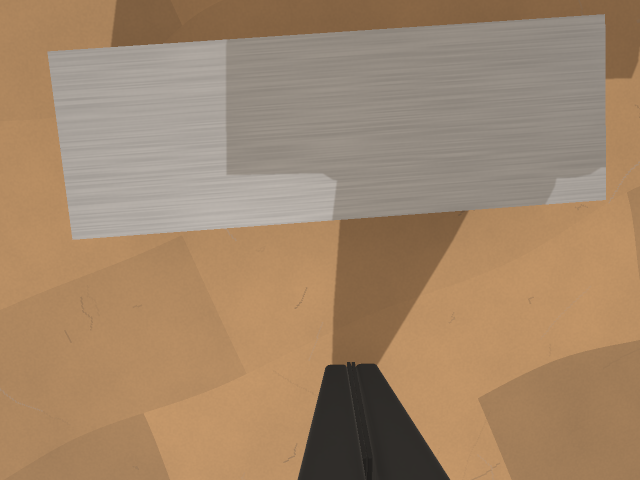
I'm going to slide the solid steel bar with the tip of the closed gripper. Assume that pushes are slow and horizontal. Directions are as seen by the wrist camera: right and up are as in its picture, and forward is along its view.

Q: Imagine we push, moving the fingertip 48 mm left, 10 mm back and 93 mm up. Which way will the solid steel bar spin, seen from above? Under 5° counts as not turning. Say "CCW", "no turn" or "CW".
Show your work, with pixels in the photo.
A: The push goes from (350, 385) to (169, 41).
In the photo, it goes mostly up.
The center of mass is at (332, 137).
The push's line passes left of the center of mass.
Pushing up, left of the center of mass, turns it clockwise.
Answer: CW
